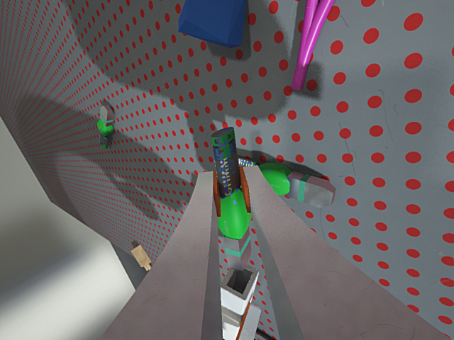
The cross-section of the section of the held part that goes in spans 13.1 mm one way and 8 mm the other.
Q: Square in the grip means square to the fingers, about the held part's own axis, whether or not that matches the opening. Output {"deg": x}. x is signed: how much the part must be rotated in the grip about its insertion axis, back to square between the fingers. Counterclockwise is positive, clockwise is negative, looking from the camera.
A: {"deg": 30}
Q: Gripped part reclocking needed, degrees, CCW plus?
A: +30°
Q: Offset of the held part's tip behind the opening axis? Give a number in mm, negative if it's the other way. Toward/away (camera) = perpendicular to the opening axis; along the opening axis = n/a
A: +0.1
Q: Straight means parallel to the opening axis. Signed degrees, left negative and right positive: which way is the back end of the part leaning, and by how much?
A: -13°
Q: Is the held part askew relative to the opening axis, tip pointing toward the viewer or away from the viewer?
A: toward
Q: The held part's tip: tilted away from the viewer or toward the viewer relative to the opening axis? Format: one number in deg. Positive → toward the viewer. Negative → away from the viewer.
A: +4
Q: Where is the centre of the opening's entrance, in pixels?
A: [240, 278]
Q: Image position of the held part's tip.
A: [241, 265]
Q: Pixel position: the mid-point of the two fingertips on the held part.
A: [229, 178]
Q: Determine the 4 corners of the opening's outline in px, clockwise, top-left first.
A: [237, 264], [253, 272], [242, 293], [226, 285]
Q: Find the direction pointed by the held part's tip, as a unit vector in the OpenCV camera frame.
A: [0.12, 0.90, 0.42]
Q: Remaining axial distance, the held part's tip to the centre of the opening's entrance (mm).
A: 11.1 mm
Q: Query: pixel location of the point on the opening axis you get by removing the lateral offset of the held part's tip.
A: [242, 266]
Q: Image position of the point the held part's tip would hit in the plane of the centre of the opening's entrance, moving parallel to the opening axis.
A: [238, 277]
